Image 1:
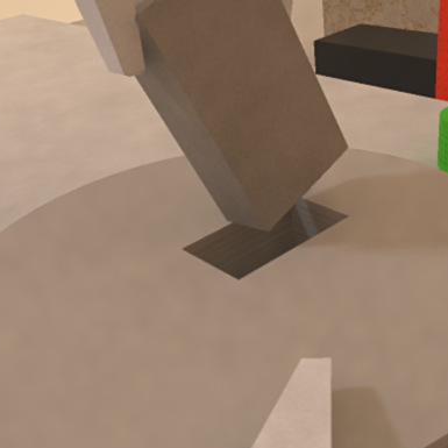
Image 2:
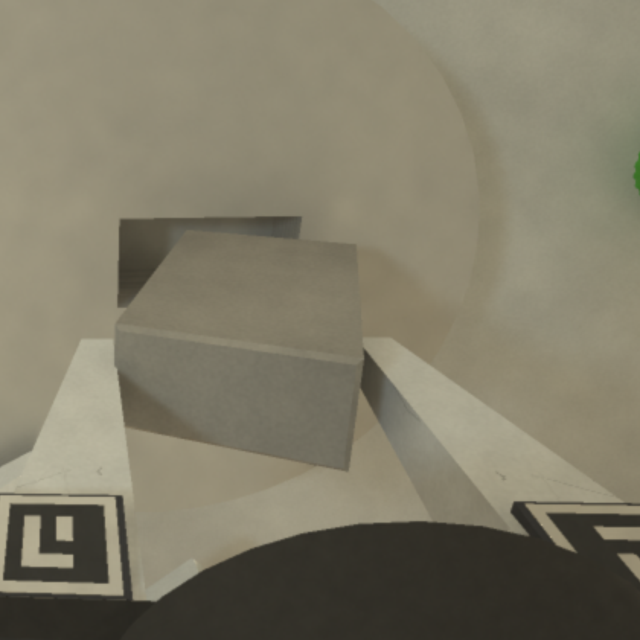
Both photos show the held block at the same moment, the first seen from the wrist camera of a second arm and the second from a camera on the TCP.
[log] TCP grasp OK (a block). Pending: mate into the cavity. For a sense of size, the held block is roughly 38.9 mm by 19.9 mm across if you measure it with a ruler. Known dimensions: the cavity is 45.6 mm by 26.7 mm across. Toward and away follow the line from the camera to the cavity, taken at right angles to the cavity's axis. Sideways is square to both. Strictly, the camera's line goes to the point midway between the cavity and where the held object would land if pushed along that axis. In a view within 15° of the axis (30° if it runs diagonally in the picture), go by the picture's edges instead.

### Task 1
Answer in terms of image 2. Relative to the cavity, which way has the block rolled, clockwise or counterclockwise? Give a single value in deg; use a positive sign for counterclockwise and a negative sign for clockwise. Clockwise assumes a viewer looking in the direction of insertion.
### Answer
+1

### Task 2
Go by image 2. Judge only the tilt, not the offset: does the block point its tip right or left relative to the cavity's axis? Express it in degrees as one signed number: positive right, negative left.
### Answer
+13

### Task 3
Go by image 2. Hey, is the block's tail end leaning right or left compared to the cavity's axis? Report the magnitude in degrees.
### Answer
left, 13 degrees

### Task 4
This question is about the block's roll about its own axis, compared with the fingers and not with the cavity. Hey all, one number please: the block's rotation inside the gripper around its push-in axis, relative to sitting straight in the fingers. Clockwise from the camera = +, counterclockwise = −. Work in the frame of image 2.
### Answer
2°

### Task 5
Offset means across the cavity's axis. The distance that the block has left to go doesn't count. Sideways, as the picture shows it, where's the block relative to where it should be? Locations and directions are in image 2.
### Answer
Too far right

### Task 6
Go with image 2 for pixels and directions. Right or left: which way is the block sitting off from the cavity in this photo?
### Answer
right

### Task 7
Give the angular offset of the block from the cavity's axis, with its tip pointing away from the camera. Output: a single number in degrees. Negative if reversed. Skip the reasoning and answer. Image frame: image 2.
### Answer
+17

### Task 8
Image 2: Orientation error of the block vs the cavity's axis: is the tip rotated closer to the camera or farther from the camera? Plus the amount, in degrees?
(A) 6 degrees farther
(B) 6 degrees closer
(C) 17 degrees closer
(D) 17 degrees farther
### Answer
D
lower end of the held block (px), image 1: (288, 186)
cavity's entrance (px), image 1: (266, 232)
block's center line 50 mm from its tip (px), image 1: (210, 42)
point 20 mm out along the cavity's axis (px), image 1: (259, 172)
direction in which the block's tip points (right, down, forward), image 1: [0.44, 0.69, 0.58]
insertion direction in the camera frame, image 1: [0.10, 0.83, 0.55]
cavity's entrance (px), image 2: (205, 263)
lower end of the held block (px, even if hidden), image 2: (264, 274)
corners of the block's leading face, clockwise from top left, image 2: (190, 232), (351, 246), (342, 318), (187, 299)
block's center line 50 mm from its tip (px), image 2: (240, 352)
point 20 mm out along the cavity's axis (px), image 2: (220, 301)
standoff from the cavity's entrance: 9.9 mm
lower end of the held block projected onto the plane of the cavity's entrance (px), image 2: (255, 256)
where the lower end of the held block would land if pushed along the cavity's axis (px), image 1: (291, 214)
